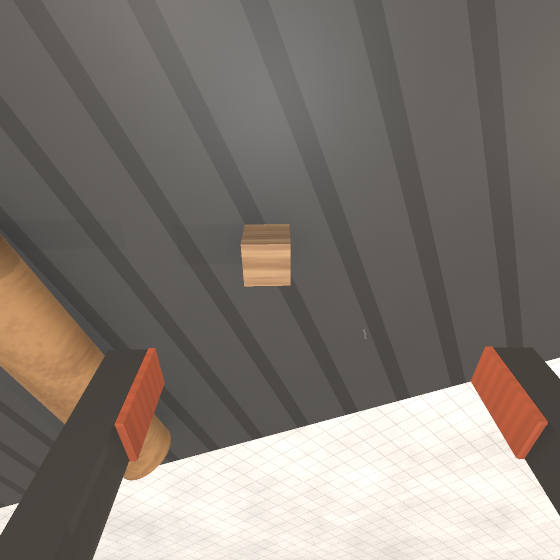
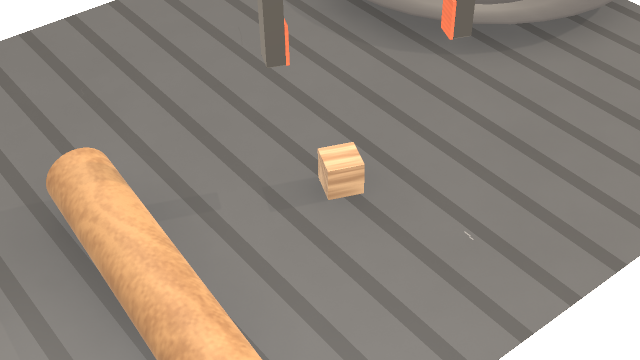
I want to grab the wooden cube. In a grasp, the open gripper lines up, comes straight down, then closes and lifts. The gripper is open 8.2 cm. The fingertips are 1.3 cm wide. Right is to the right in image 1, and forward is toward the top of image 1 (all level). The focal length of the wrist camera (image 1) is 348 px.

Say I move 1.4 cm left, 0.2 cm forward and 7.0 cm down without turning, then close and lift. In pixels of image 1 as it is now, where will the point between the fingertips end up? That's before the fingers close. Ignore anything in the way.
[270, 239]

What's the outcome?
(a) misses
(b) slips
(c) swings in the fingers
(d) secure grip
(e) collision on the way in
d

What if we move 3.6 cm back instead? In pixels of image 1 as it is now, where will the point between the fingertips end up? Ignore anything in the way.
[311, 445]

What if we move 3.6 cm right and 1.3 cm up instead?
[481, 405]
